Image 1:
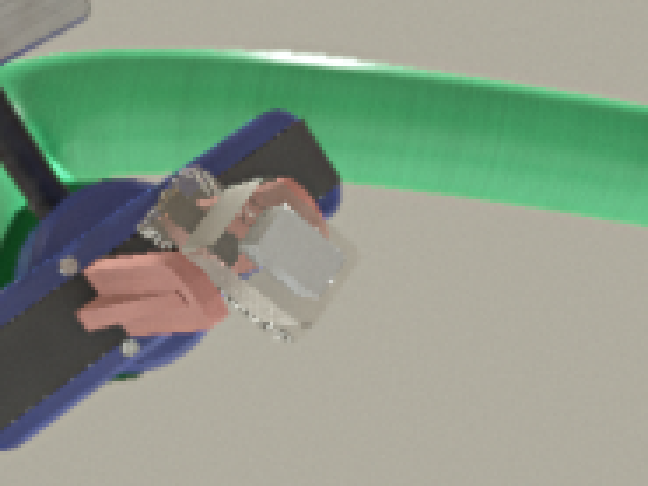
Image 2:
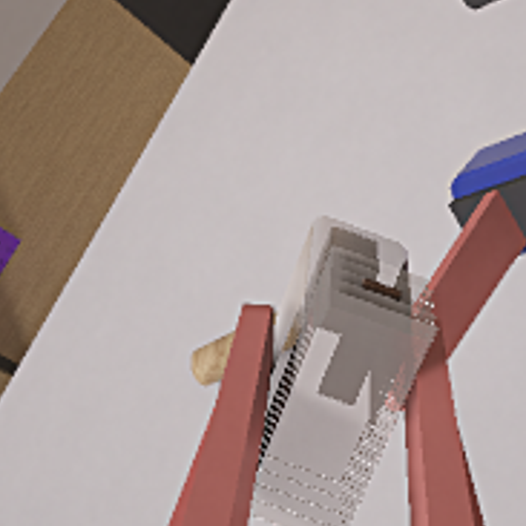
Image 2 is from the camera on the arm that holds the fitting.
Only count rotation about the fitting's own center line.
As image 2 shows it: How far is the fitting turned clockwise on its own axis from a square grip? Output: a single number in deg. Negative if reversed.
+18
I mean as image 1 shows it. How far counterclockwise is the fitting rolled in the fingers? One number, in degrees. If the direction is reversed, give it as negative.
+18
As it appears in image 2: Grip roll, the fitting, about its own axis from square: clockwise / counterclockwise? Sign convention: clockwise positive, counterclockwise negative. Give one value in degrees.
+18
